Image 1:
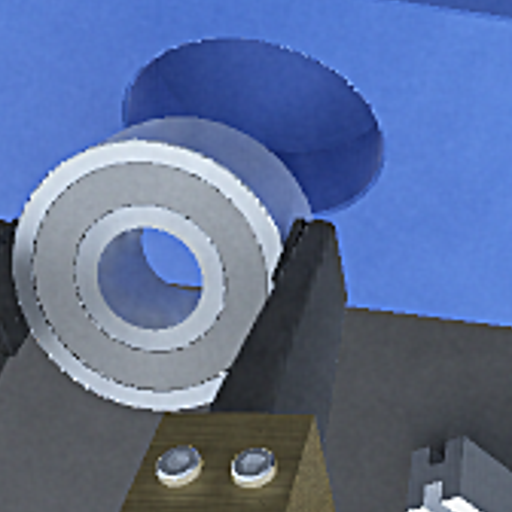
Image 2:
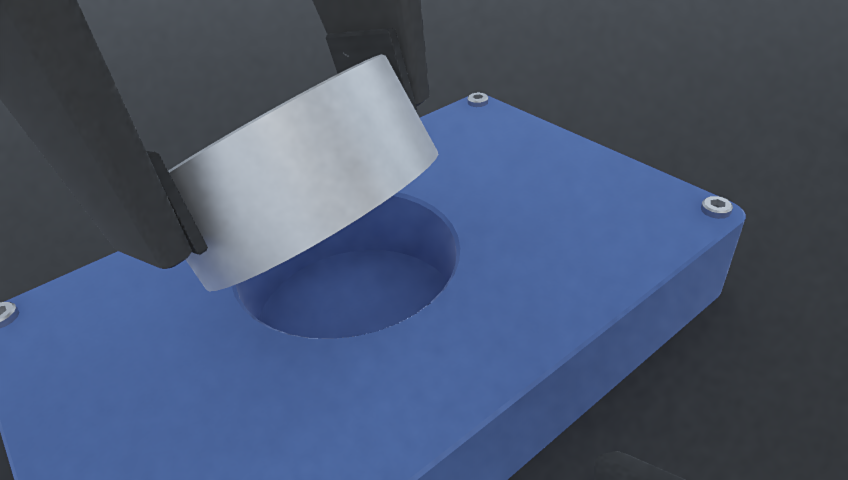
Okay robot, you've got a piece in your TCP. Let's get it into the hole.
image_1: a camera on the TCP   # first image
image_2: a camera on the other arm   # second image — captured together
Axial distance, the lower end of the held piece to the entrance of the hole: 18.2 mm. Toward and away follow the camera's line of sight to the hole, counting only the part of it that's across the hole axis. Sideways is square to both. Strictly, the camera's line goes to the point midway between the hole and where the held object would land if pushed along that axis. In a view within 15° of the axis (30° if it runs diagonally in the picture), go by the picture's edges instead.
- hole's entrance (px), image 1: (255, 137)
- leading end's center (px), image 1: (190, 244)
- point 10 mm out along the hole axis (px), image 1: (243, 179)
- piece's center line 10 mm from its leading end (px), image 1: (168, 262)
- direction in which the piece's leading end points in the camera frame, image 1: [0.07, -0.23, 0.97]
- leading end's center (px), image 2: (323, 216)
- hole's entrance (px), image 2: (346, 253)
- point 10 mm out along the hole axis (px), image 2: (338, 213)
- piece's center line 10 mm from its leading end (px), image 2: (292, 165)
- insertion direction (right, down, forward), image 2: [0.07, 0.78, 0.63]
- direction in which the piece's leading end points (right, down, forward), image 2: [0.48, 0.84, 0.24]
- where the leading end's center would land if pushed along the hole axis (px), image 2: (339, 293)
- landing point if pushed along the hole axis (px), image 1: (214, 166)

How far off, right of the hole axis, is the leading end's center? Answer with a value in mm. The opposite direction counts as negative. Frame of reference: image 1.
-5

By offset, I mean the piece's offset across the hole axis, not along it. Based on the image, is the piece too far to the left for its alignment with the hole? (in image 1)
Yes

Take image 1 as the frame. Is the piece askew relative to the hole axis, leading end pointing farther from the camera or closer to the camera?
farther

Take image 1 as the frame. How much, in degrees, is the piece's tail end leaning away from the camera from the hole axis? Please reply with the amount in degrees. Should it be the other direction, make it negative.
-31

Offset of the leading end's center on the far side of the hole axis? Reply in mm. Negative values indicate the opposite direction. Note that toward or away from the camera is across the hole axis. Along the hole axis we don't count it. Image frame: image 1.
11

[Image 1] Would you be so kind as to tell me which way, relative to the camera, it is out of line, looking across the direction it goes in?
Away from the camera

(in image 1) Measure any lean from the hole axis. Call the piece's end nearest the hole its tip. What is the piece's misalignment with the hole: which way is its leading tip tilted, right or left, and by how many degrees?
Right, 13 degrees

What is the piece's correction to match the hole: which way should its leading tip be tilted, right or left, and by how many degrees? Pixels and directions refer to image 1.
Left, 13 degrees
